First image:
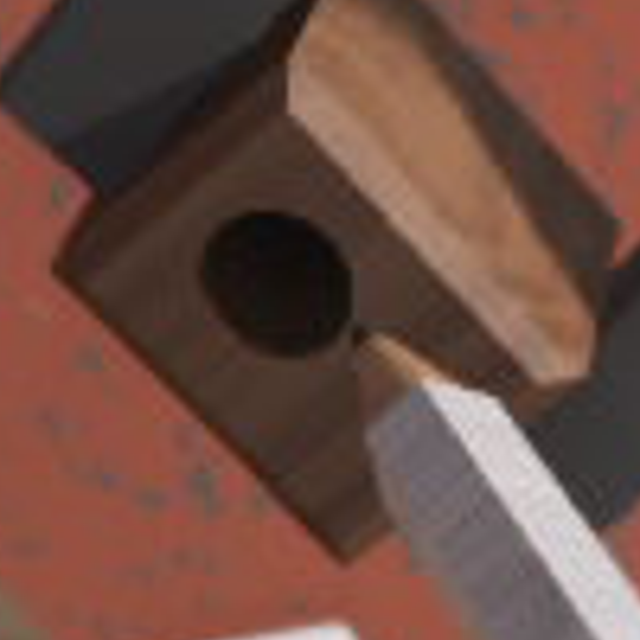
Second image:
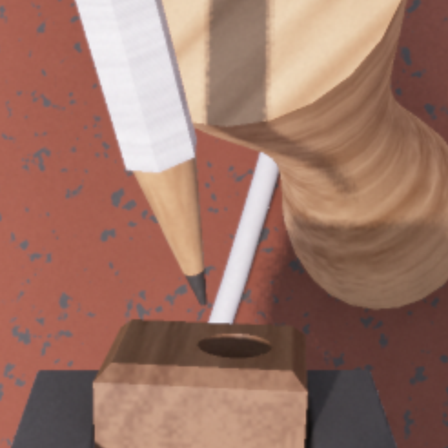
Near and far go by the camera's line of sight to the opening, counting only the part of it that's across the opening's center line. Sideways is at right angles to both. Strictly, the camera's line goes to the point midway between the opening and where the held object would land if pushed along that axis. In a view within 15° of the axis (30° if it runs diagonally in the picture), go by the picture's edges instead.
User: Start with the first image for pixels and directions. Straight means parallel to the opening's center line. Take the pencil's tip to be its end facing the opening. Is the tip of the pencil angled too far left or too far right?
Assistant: Too far left
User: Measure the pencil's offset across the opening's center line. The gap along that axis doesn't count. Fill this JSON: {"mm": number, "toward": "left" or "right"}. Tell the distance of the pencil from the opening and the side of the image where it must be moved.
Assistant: {"mm": 5.3, "toward": "left"}
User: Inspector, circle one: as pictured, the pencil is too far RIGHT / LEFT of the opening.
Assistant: Right
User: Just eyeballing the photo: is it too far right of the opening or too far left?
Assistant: It's too far right.
